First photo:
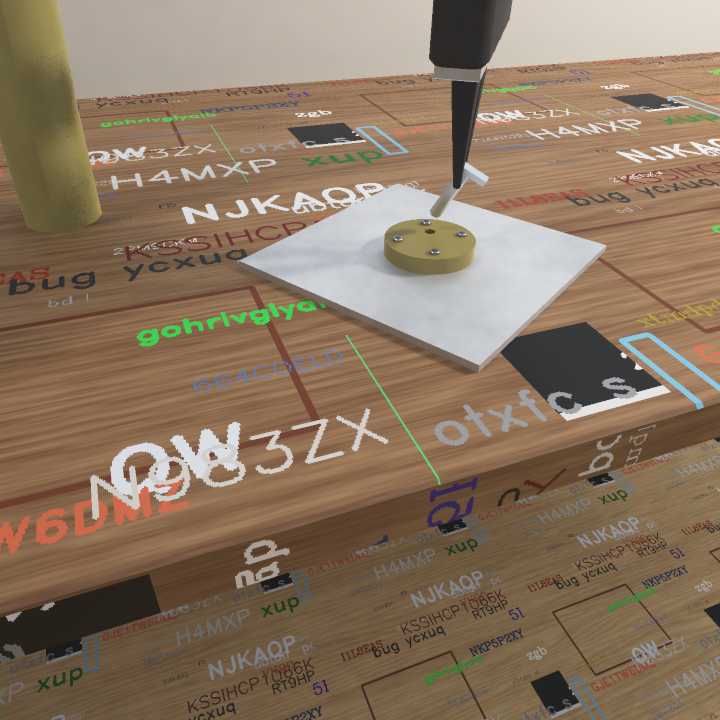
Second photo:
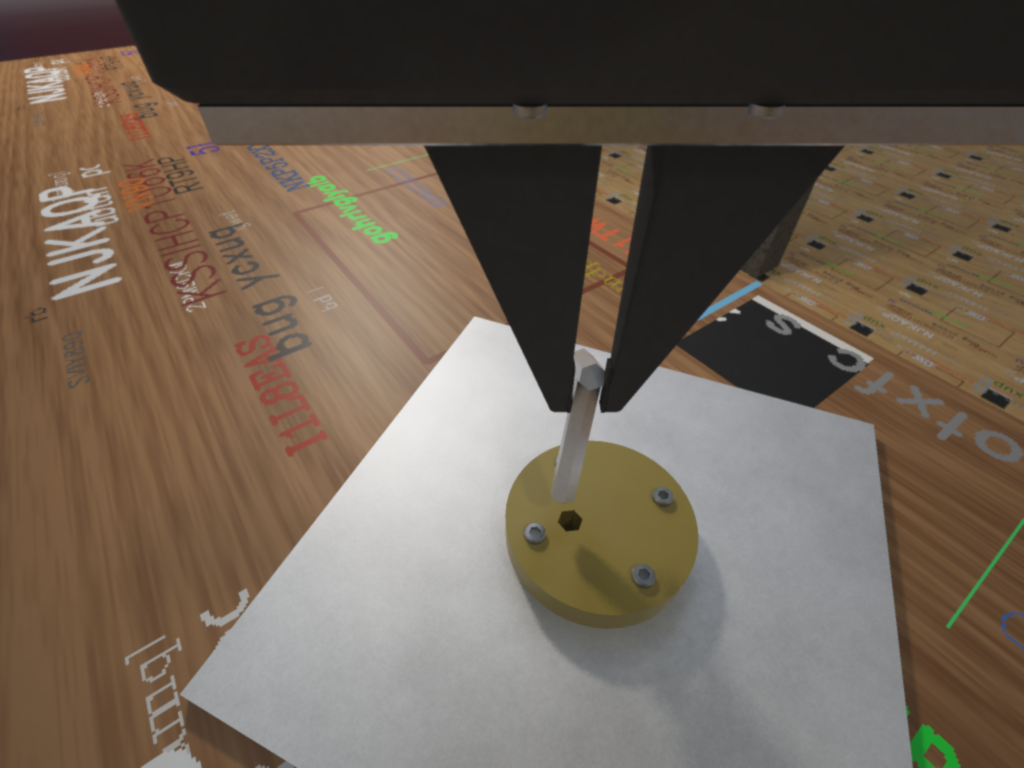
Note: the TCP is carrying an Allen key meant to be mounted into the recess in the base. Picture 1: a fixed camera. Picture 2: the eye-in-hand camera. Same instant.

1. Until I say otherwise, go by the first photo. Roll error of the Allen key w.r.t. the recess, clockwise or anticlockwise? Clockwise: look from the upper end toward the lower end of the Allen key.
anticlockwise
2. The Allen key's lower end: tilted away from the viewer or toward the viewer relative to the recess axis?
away
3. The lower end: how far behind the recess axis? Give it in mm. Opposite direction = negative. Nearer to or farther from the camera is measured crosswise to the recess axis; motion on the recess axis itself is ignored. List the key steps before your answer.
The first photo: lower end at (434, 214), recess at (430, 231)
The second photo: lower end at (561, 497), recess at (570, 520)
Let g be the gap along the axis, d the offset away from the first photo's camera, and s the offset to the right in the first photo
s ≈ 1.7 mm
In the first photo it looks 10.8 mm out along the axis: 0.91 g + 0.42 d = 10.8
In the second photo it looks -3.4 mm across the axis (right is positive): -0.94 d - 0.35 s = -3.4
Solving: g = 10.5 mm, d = 3.0 mm
Answer: 3.0
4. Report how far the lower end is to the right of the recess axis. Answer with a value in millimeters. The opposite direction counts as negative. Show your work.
Lower end at (434, 214), recess at (430, 231)
Gap along the axis ≈ 10.5 mm
Pushed straight in, it lands at (432, 229)
Its miss has a component of 2.6 px to the right
Scale that way ≈ 1.57 px/mm
Offset = 2.6 / 1.57 = 1.7 mm
Answer: 1.7
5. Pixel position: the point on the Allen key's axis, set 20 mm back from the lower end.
(451, 191)
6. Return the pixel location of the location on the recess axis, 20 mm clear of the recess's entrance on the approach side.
(432, 201)
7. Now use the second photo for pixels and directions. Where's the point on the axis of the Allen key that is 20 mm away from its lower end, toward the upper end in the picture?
(576, 433)
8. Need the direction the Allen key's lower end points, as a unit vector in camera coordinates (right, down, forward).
[-0.17, 0.94, 0.29]
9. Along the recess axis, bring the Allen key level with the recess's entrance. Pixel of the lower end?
(559, 516)
